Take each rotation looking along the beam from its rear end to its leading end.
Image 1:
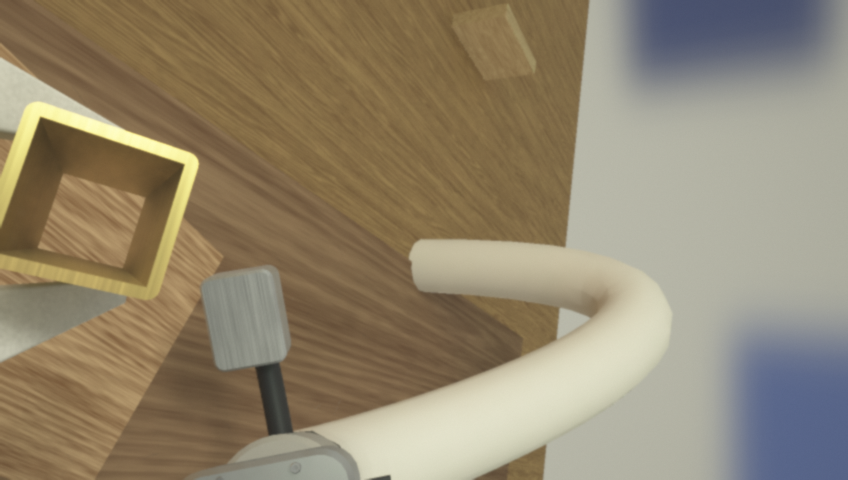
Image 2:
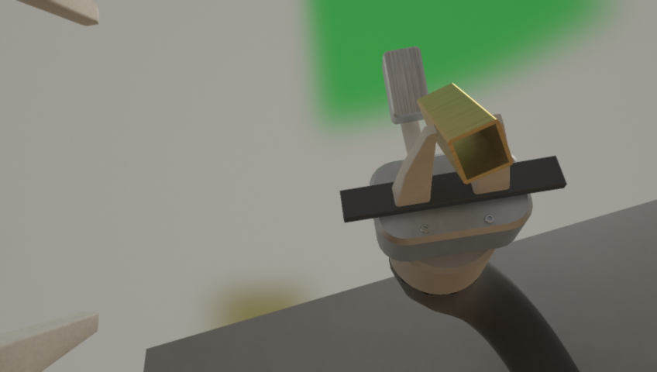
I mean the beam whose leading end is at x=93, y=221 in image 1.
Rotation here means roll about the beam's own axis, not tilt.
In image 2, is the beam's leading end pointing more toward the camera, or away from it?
Toward
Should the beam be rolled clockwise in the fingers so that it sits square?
No
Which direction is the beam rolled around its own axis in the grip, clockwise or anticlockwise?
Clockwise
